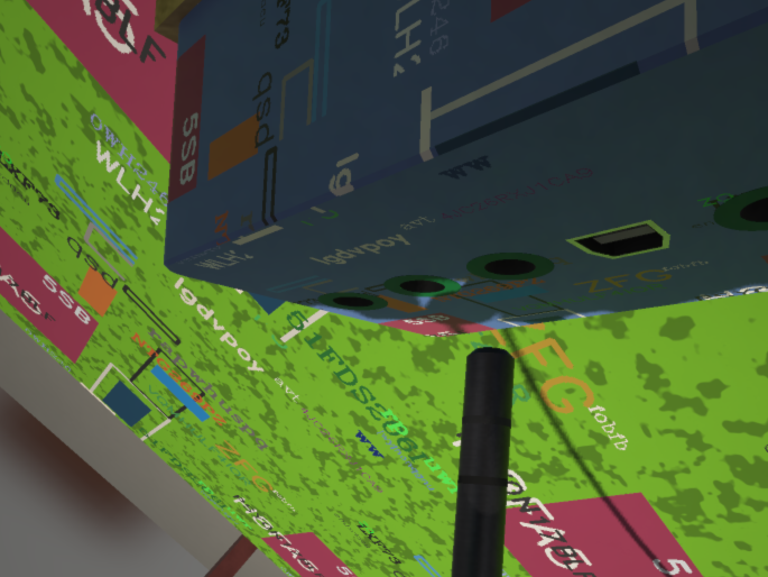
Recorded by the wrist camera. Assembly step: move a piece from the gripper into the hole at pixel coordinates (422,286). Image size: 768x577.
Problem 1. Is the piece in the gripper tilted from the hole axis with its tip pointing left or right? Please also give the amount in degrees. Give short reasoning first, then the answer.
Tip at (491,351)
20 mm back along its center line: (481,505)
If it were straight, that would be at (487,505)
The difference has a component of 7.3 px left
At about 7.83 px/mm, that's 7.3 / 7.83 = 0.9 mm
Its back end leans asin(0.9 / 20) = 3° that way, so its tip points right
Answer: right, 3°
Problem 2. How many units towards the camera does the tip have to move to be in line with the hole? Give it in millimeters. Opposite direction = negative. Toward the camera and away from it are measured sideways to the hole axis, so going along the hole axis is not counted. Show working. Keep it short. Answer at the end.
Tip at (491,351), hole at (422,286)
Gap along the axis ≈ 10.5 mm
Pushed straight in, it lands at (492,273)
Its miss has a component of 15.1 px towards the camera
Scale that way ≈ 2.09 px/mm
Offset = 15.1 / 2.09 = 7.2 mm
Answer: -7.2
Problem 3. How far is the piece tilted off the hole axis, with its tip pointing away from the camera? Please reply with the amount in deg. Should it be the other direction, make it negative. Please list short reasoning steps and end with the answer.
Tip at (491,351)
20 mm back along its center line: (481,505)
If it were straight, that would be at (487,505)
The difference has a component of 1.3 px towards the camera
At about 0.84 px/mm, that's 1.3 / 0.84 = 1.5 mm
Its back end leans asin(1.5 / 20) = 4° that way, so its tip points away from the camera
Answer: 4
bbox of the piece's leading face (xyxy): [474, 347, 507, 355]
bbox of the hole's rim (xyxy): [400, 279, 445, 292]
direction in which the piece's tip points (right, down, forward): [0.07, -0.99, 0.16]
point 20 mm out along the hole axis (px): (418,424)
